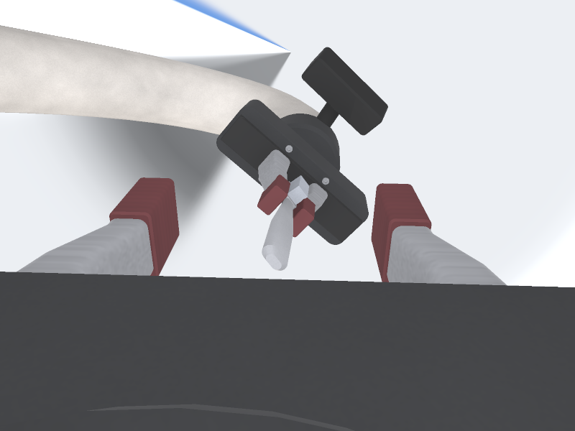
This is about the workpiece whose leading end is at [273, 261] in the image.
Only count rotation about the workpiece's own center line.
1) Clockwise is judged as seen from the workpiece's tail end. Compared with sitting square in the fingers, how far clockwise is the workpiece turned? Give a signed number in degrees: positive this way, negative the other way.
-12
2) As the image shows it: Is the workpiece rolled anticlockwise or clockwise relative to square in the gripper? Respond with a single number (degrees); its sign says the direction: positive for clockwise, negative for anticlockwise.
12
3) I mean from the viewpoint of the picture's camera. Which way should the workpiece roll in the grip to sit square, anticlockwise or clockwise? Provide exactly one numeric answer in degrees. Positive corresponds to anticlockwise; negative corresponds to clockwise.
12
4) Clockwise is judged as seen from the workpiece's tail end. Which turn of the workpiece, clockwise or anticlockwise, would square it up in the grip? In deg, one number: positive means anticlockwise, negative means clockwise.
-12
